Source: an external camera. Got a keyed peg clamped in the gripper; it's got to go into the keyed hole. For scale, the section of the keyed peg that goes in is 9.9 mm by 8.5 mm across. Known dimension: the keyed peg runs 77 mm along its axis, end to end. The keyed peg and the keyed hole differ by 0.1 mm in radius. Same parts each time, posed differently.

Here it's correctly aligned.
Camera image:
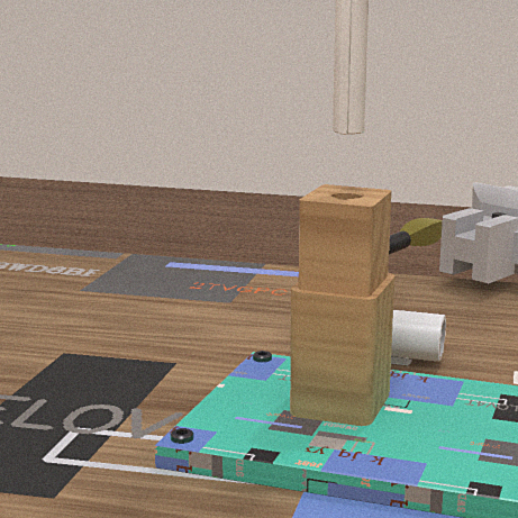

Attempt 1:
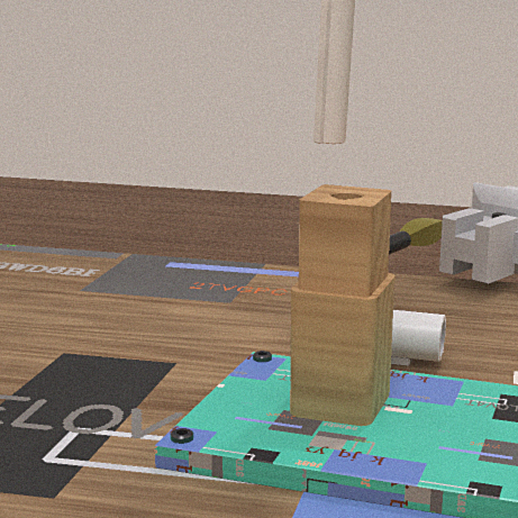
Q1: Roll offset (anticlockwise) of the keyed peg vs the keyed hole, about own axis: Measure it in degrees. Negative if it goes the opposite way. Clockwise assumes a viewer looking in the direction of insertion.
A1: -24.6
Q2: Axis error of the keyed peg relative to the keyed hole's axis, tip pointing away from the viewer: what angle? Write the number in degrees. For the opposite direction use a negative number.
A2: 3.4
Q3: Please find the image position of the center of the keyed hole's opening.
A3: (346,195)
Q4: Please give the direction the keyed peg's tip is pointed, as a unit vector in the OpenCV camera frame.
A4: [-0.07, 0.91, 0.40]

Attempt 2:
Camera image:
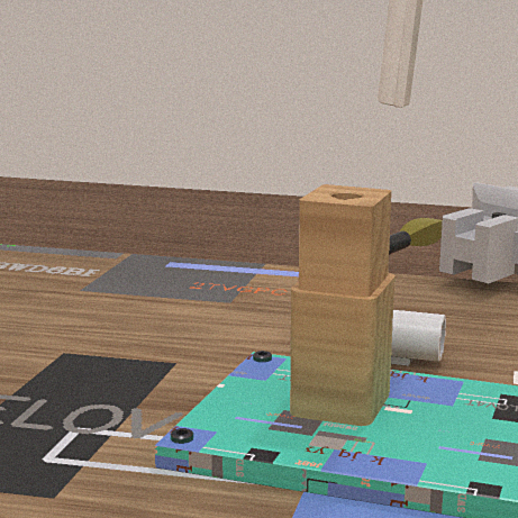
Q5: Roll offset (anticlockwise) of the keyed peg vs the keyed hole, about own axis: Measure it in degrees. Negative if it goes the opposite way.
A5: 28.8
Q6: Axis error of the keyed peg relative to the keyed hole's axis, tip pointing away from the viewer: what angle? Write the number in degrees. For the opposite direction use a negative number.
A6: 5.0
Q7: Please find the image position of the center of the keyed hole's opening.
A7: (346,195)
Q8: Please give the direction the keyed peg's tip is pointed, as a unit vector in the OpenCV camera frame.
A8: [-0.11, 0.90, 0.42]

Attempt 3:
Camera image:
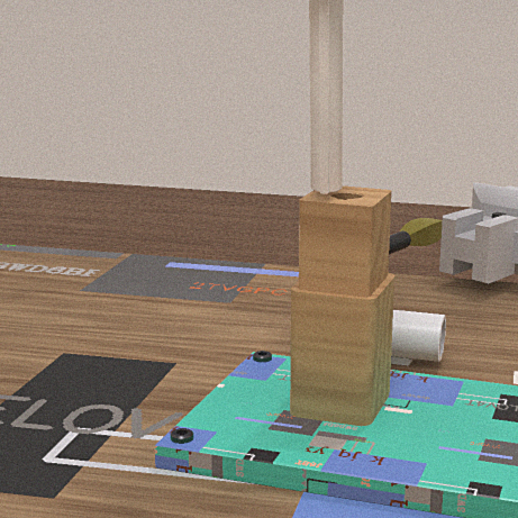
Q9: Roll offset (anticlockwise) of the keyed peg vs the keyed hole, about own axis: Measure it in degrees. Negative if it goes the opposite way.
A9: 10.4
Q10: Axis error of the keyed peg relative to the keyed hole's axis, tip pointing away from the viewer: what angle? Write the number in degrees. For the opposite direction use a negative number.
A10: 5.0
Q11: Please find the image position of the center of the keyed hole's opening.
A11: (346,195)
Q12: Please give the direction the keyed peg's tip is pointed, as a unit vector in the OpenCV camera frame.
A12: [-0.01, 0.91, 0.42]

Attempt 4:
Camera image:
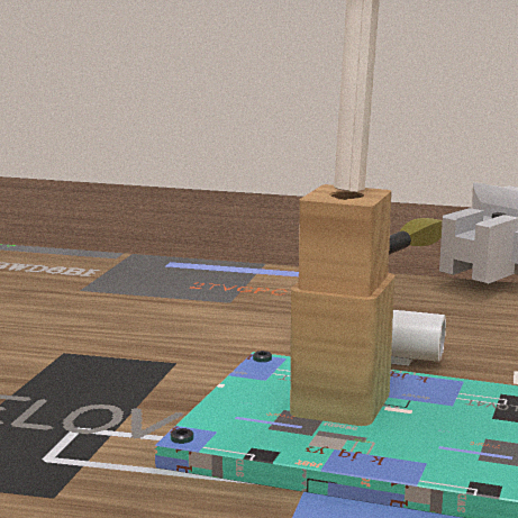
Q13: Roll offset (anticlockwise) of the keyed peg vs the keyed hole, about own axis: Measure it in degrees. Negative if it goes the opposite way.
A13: 28.2
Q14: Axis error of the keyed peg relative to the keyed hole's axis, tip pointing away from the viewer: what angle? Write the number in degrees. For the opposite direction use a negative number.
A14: -1.9
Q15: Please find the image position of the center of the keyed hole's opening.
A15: (346,195)
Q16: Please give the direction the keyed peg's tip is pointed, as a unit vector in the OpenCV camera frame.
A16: [-0.07, 0.95, 0.31]

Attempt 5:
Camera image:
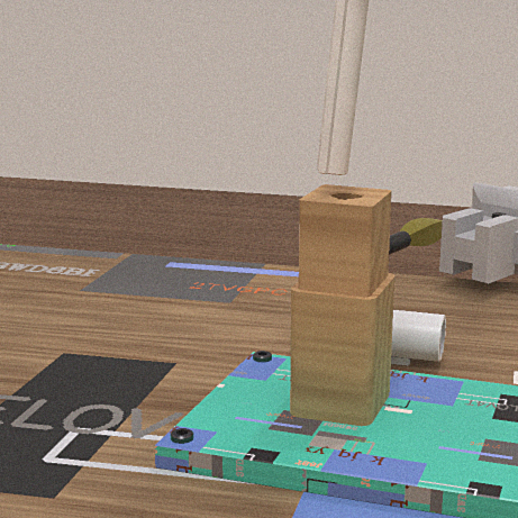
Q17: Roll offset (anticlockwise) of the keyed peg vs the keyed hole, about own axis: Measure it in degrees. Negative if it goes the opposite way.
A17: -13.6
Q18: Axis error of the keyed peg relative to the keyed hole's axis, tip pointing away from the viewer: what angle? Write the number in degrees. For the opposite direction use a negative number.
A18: -0.8
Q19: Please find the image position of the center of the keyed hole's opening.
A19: (346,195)
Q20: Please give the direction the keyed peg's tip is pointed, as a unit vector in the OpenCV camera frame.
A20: [-0.12, 0.94, 0.33]

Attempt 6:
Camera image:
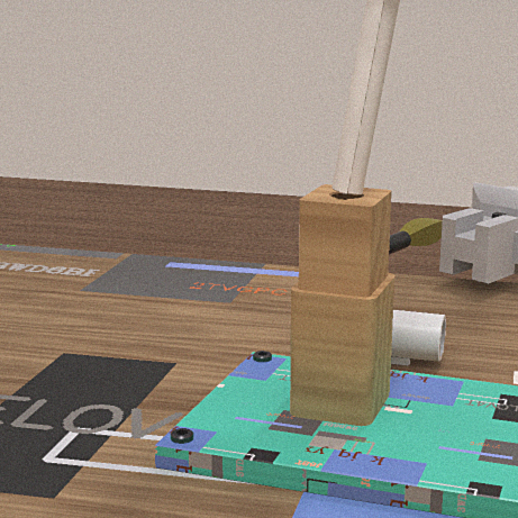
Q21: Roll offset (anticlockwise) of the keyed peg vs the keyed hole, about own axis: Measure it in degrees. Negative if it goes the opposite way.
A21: 3.7
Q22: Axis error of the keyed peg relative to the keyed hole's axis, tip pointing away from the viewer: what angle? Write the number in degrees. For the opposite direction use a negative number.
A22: -4.6
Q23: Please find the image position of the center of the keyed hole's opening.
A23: (346,195)
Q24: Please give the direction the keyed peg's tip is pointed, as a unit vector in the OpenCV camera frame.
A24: [-0.19, 0.95, 0.26]

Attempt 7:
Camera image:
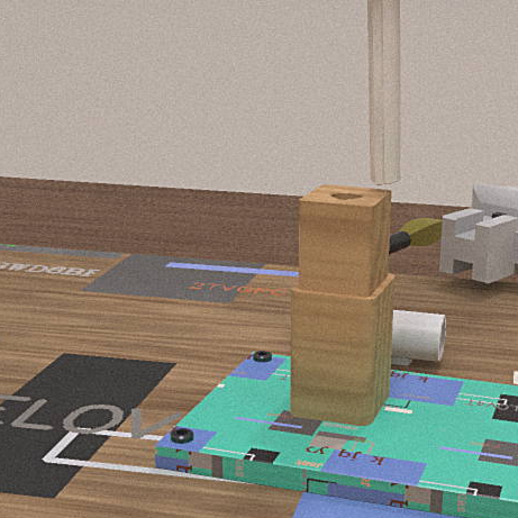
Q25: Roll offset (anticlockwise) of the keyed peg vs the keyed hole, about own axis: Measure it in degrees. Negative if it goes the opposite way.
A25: -4.9
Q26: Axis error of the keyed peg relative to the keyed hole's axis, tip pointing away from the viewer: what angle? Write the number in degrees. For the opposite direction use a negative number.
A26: 6.3
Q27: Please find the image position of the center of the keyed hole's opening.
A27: (346,195)
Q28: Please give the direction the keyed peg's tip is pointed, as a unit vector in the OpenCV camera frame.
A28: [0.02, 0.90, 0.44]
